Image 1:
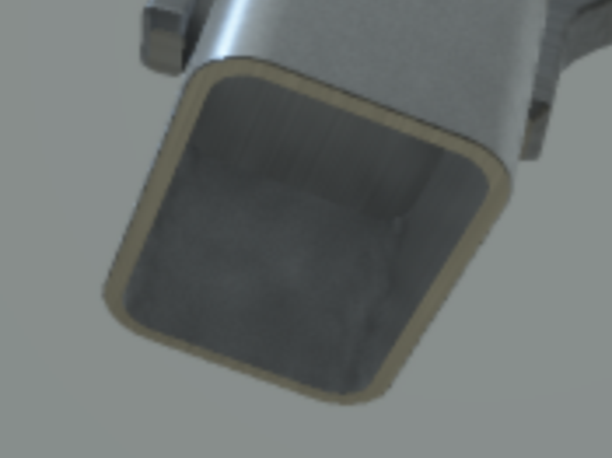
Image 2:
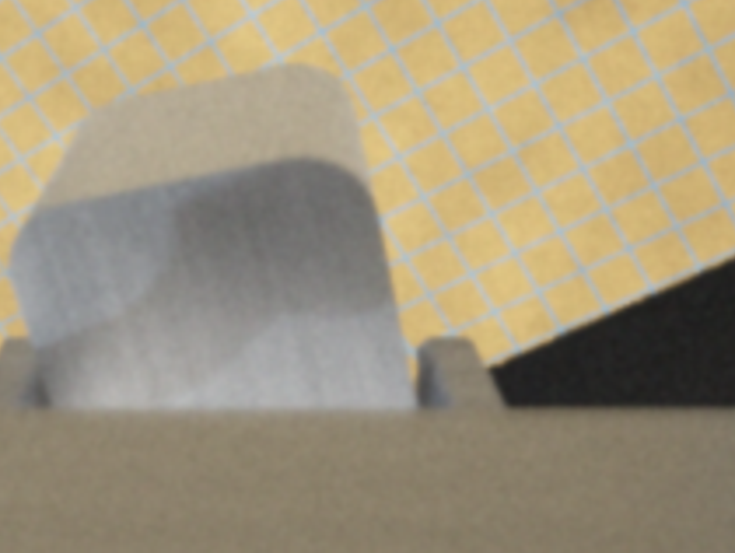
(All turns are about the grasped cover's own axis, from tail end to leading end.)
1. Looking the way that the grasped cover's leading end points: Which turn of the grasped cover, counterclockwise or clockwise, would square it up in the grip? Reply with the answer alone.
clockwise

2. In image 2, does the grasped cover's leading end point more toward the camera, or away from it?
away

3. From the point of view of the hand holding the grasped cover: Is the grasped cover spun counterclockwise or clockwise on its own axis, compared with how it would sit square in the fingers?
counterclockwise

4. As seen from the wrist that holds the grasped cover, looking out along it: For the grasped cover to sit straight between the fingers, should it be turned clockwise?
yes
